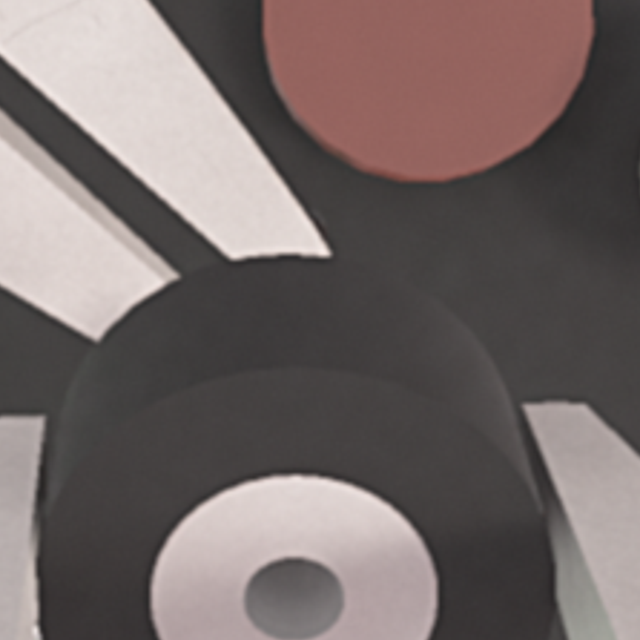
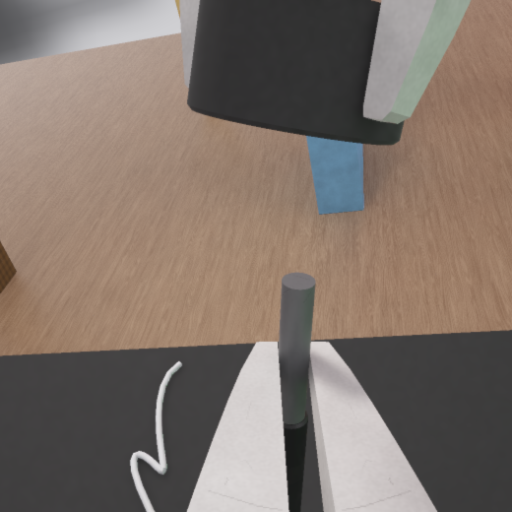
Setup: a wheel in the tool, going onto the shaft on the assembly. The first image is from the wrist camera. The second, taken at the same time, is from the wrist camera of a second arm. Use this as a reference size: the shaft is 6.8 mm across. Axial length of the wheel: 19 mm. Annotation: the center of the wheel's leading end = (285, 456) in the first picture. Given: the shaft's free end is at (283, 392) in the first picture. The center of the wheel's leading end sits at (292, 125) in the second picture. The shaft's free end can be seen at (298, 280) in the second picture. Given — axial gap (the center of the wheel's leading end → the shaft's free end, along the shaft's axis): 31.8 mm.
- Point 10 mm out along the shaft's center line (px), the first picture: (281, 420)
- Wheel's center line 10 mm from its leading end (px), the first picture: (289, 526)
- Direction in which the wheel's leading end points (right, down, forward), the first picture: [0.02, -0.38, 0.93]
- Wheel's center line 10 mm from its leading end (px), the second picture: (303, 64)
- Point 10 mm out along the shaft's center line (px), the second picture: (301, 235)
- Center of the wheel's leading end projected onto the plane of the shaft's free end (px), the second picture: (284, 284)
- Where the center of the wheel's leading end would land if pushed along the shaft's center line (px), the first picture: (292, 360)
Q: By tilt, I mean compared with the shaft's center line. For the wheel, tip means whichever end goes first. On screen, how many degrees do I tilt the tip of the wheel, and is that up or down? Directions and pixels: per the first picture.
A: 14°, down
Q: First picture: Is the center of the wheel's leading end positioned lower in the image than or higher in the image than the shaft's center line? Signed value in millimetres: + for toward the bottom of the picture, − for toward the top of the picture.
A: -3.2
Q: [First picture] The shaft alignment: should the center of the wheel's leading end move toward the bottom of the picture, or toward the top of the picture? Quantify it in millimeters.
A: 3.2 mm down
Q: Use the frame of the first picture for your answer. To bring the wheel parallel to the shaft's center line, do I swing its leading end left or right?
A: Right
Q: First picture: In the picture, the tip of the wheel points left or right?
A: left
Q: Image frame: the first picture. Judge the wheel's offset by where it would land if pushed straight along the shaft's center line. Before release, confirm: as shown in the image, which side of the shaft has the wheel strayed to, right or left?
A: Right
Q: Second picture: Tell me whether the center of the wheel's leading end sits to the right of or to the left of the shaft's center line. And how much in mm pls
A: 2.8 mm left
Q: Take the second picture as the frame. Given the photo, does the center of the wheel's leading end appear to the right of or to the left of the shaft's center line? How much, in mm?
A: 2.8 mm left
